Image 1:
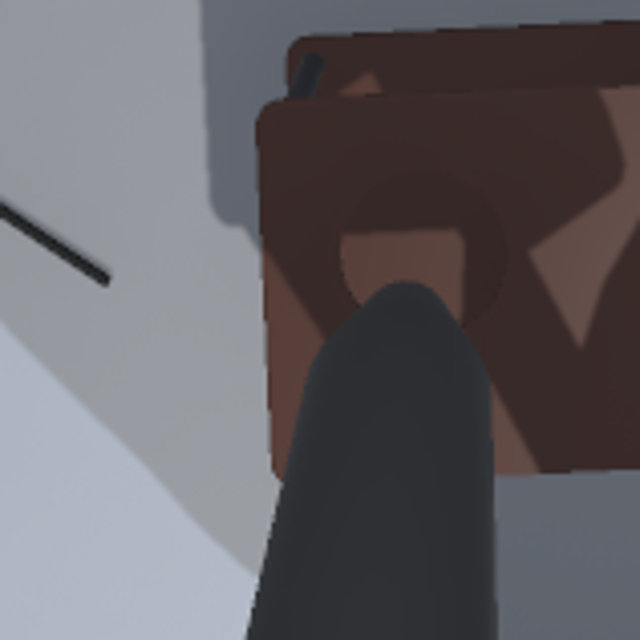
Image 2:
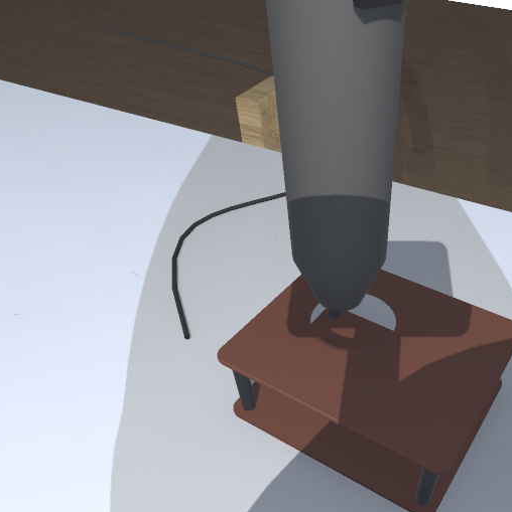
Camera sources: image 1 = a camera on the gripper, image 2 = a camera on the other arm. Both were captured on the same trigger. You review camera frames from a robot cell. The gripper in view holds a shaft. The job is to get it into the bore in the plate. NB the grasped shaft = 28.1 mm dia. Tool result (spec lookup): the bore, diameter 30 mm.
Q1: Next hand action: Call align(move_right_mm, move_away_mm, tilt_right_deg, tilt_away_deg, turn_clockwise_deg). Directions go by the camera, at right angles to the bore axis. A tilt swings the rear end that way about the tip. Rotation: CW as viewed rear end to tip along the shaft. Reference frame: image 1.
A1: align(2.2, -4.6, 1, 0, 0)

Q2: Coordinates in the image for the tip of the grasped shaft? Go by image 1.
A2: [405, 324]

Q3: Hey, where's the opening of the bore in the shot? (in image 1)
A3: [424, 257]

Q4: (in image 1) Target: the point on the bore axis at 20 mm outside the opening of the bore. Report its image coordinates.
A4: [418, 336]

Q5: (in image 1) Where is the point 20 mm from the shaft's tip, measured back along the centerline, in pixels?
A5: [395, 418]

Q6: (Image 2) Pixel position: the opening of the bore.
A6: [353, 316]

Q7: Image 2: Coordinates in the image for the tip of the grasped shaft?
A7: [340, 296]

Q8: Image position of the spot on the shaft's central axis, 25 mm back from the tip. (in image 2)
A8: [339, 228]

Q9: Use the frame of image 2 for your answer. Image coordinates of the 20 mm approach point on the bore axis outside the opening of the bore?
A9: [354, 269]

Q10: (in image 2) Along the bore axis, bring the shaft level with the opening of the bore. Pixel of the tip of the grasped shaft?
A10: [340, 320]

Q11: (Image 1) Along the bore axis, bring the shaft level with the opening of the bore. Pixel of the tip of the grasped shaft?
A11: [409, 282]
